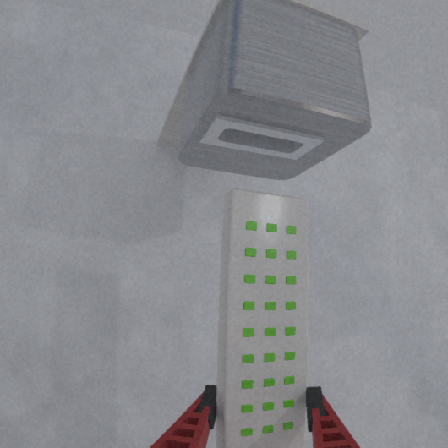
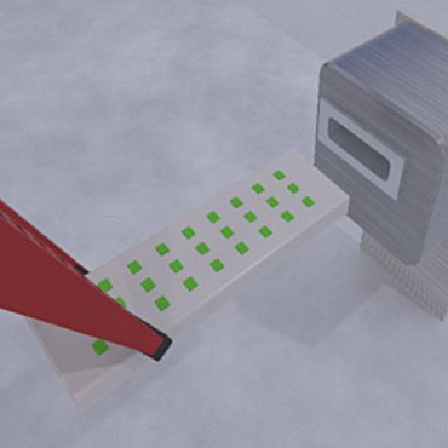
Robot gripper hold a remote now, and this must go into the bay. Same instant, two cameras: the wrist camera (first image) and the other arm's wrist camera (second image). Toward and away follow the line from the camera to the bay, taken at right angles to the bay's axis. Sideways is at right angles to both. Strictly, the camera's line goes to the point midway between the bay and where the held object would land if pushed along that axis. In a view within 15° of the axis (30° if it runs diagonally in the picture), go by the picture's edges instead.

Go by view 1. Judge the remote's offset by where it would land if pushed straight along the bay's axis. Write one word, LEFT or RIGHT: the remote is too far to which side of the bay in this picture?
RIGHT
